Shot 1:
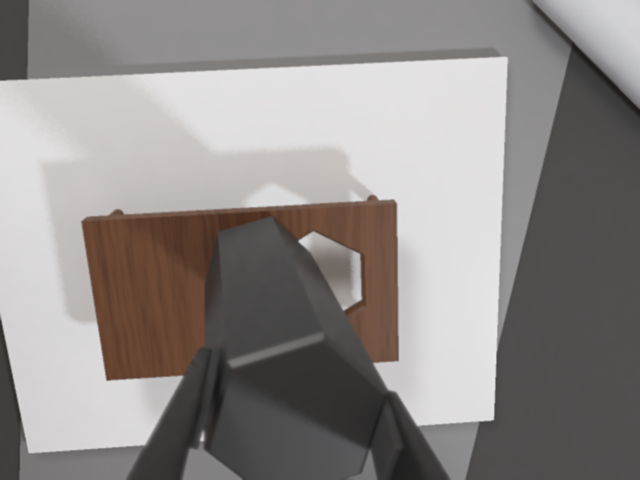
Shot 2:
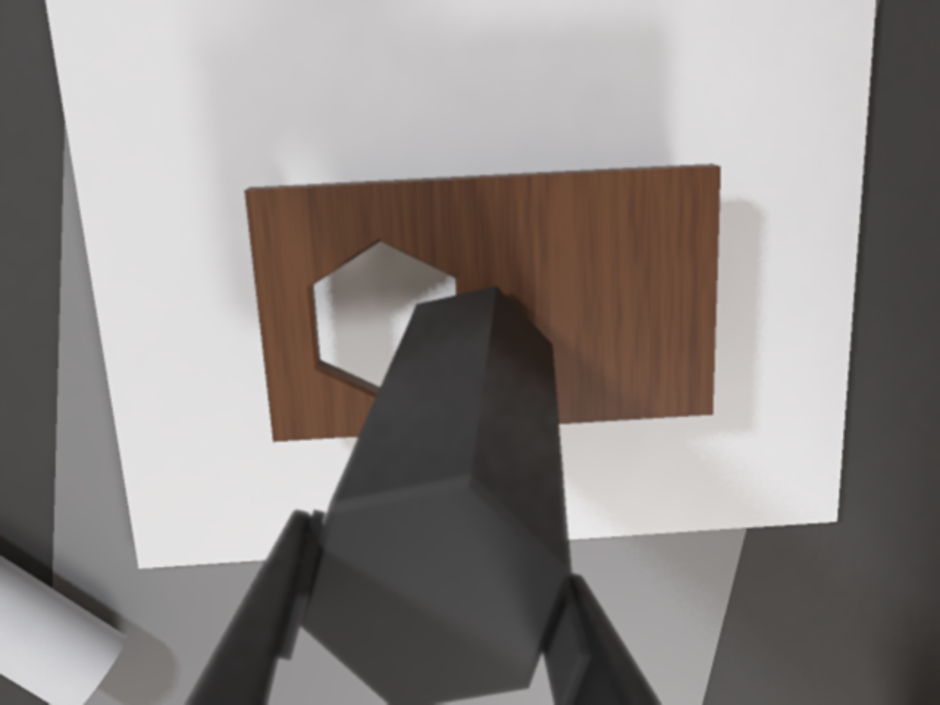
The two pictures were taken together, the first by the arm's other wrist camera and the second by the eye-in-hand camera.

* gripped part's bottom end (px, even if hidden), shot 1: [258, 267]
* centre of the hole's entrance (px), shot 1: [316, 284]
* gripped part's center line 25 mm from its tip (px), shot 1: [263, 289]
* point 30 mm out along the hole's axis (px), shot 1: [320, 314]
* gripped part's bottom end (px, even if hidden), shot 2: [473, 359]
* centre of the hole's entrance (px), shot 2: [386, 324]
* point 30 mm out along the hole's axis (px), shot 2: [382, 357]
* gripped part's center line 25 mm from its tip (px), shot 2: [467, 393]
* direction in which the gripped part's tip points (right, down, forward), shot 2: [0.06, -0.31, 0.95]
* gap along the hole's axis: 4.0 mm
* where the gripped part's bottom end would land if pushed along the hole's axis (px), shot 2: [472, 355]
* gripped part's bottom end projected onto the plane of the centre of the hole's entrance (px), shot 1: [258, 264]
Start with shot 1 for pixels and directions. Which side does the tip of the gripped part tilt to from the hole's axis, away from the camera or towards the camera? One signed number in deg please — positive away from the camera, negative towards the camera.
1
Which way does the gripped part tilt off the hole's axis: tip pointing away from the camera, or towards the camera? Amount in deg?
1° away
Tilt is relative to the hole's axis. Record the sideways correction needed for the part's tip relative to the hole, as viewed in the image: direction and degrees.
Right, 7°
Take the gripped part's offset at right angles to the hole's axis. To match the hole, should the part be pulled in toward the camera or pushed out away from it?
Pushed out
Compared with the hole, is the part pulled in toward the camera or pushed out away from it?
Pulled in
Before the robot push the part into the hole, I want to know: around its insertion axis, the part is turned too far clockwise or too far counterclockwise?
Too far clockwise
